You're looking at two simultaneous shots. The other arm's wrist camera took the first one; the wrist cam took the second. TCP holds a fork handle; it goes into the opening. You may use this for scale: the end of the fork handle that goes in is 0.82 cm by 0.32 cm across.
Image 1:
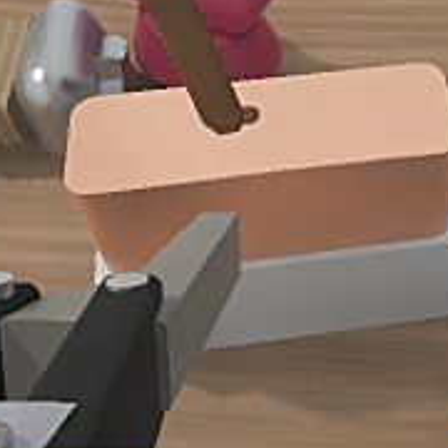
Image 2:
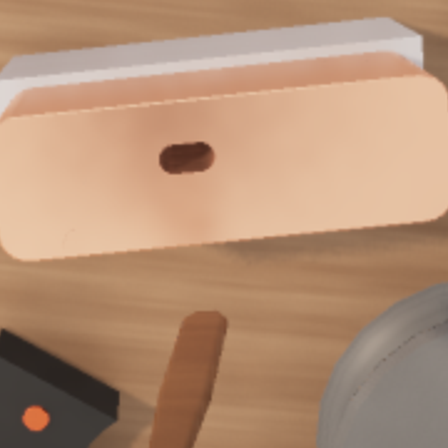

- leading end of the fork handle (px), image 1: x=229, y=130
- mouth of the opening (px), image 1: x=236, y=116
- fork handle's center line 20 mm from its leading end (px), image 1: x=197, y=61
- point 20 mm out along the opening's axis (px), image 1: x=224, y=56
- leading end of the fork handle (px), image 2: x=207, y=315
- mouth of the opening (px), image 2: x=186, y=158
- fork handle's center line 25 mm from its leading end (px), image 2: x=191, y=370
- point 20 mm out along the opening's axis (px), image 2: x=189, y=182
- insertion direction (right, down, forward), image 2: [0.01, -0.23, 0.97]
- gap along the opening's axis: 24 mm
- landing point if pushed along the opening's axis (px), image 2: x=202, y=275
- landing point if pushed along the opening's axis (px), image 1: x=244, y=198
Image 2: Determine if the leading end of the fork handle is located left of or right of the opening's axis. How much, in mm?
1 mm right
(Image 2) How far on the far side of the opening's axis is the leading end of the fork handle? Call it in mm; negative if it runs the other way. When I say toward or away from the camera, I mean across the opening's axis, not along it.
24
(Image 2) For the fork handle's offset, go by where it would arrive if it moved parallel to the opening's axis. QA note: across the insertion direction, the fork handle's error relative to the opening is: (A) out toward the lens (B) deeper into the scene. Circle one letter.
B
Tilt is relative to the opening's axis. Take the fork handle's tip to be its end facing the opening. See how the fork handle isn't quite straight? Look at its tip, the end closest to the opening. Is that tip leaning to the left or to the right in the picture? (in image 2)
Right
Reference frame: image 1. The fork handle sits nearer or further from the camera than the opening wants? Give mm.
Nearer, 24 mm.
